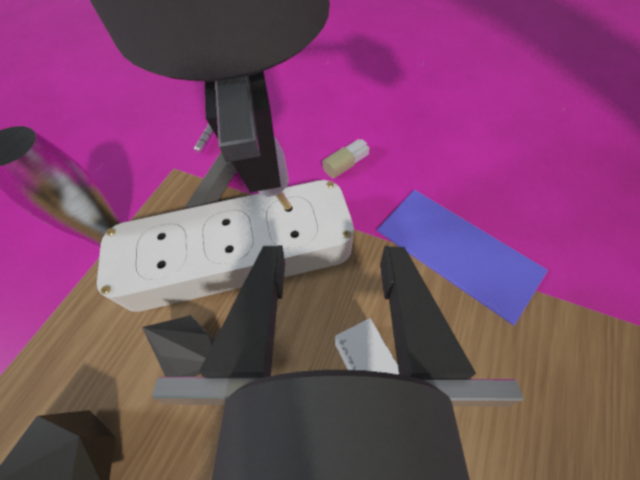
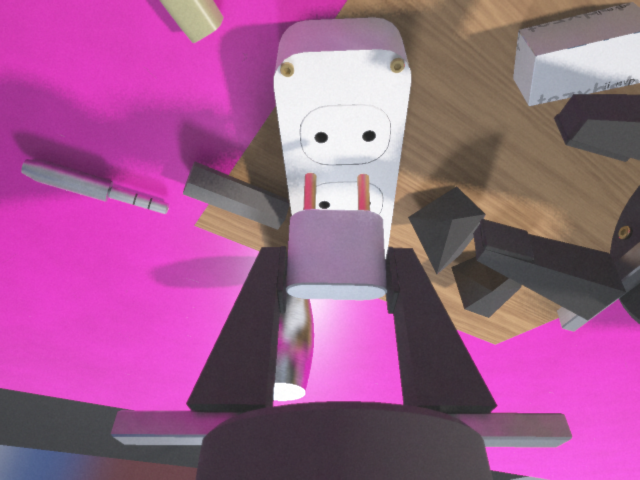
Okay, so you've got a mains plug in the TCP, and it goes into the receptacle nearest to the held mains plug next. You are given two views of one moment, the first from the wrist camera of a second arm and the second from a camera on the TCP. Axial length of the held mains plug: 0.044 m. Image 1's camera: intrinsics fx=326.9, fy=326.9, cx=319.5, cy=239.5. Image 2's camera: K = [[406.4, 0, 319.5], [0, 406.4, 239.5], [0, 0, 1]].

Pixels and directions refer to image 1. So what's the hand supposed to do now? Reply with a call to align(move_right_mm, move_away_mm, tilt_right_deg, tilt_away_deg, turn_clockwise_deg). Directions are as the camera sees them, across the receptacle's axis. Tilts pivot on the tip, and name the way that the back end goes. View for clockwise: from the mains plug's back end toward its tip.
align(0.2, -3.7, 14, -1, -3)
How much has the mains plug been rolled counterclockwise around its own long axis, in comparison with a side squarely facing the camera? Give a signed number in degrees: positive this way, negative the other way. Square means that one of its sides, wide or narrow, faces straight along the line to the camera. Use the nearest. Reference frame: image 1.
-18
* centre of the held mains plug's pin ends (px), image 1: (285, 192)
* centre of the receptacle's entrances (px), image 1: (291, 221)
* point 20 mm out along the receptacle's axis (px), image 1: (287, 200)
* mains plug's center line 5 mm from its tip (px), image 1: (281, 187)
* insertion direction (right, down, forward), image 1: [0.04, 0.50, 0.87]
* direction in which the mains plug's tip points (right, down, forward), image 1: [0.28, 0.45, 0.85]
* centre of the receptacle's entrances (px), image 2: (345, 136)
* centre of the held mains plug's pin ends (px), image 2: (336, 175)
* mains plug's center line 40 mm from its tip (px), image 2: (336, 279)
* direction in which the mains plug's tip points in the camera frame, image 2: [0.02, -0.90, 0.43]
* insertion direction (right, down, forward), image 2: [0.01, -0.77, 0.63]
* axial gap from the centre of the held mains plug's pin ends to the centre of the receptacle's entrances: 23 mm
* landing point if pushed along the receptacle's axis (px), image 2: (335, 137)
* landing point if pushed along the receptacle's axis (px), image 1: (290, 216)
